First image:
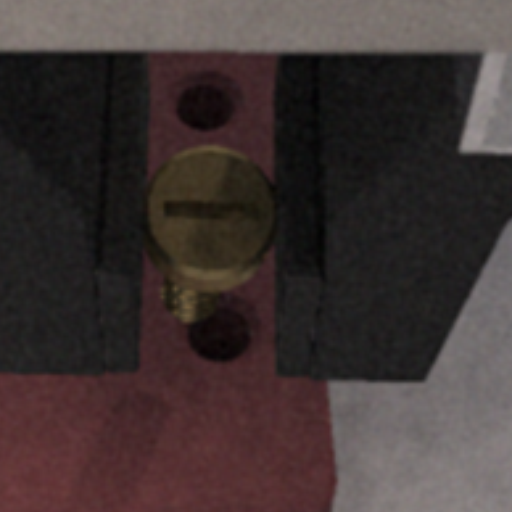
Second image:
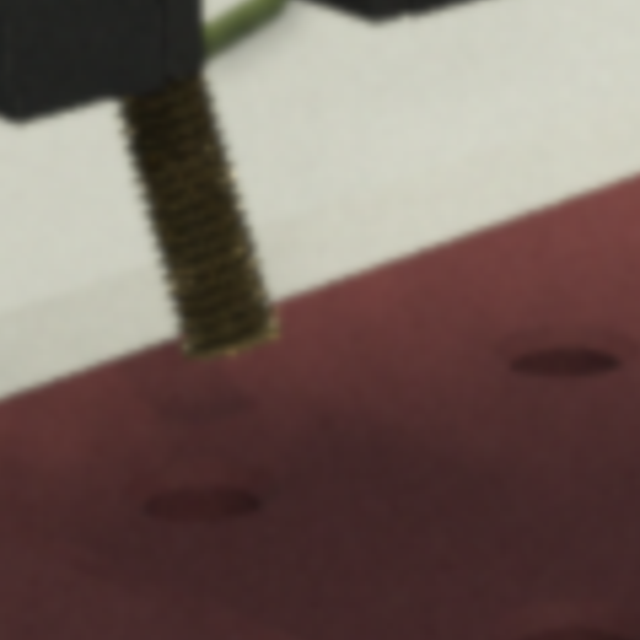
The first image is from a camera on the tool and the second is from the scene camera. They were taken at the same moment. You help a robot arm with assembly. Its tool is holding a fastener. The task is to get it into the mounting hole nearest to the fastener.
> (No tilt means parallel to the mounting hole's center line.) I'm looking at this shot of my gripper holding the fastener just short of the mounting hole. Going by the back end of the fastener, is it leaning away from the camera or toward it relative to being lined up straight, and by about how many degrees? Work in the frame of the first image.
Toward the camera, 16°

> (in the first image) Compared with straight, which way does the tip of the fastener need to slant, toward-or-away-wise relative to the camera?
Toward the camera

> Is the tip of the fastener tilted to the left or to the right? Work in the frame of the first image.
The tip is tilted to the left.

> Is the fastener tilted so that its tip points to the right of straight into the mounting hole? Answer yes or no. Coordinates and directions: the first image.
no

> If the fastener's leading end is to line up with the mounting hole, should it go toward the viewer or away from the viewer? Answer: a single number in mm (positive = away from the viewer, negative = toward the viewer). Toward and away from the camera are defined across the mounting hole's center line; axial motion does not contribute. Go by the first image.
0.2
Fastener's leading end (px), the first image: (190, 293)
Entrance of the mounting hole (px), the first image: (219, 329)
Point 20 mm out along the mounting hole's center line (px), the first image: (223, 205)
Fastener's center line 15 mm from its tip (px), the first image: (201, 248)
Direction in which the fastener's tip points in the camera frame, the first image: [0.01, 0.23, 0.97]
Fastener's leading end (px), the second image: (232, 345)
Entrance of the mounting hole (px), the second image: (200, 490)
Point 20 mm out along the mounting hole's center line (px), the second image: (178, 89)
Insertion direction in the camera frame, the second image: [0.00, 0.92, 0.39]
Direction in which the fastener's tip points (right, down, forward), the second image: [0.24, 0.94, 0.23]
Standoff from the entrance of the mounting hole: 6.6 mm
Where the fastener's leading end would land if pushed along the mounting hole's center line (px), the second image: (239, 474)
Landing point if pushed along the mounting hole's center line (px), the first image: (190, 331)

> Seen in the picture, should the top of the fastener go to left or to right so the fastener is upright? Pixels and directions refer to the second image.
right

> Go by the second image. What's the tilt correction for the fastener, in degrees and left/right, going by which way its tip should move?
13° left

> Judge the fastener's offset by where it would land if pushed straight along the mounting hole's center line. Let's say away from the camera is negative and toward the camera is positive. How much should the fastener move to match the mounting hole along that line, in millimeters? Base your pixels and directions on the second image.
+1.7 mm
